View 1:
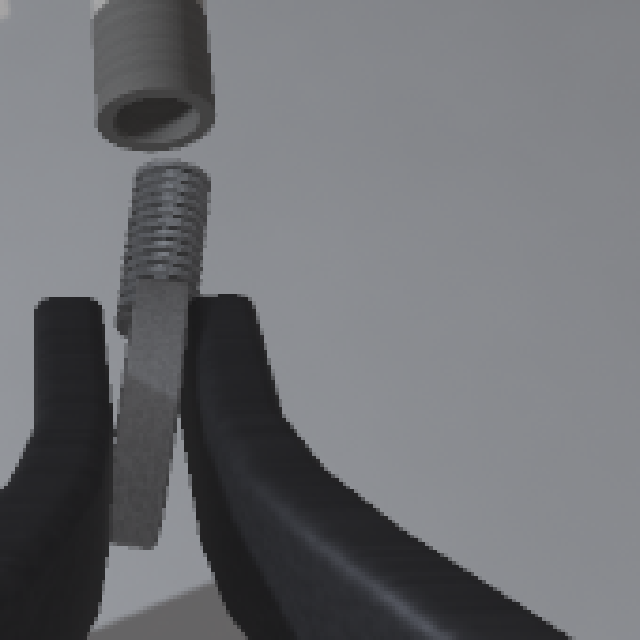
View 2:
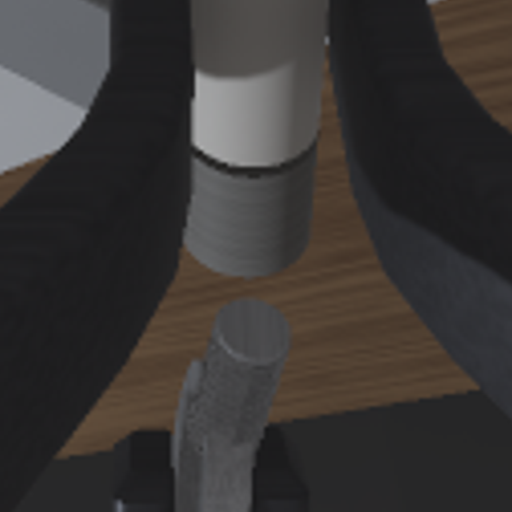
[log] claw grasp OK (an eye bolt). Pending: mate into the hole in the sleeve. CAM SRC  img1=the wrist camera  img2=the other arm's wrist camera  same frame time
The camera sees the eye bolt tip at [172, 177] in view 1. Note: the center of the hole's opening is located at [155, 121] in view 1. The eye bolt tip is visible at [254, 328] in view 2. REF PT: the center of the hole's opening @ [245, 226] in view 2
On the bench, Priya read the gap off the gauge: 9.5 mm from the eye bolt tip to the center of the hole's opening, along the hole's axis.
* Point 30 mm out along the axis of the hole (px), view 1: [173, 385]
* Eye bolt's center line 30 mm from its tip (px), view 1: [139, 465]
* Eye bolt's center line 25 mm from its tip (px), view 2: [208, 482]
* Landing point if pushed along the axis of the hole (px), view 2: [257, 260]
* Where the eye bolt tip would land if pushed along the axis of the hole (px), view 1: [167, 98]
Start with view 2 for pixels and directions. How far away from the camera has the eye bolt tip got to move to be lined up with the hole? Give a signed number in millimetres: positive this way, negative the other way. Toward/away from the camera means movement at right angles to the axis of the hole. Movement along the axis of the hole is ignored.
+4.2
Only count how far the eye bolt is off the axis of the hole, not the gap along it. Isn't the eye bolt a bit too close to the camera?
Yes
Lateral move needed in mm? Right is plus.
-1.3 mm
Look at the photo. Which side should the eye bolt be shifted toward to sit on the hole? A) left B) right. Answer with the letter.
A
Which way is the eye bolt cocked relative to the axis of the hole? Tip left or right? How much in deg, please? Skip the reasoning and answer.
Right, 9 degrees
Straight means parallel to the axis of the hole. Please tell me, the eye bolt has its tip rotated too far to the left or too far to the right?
Too far to the right.
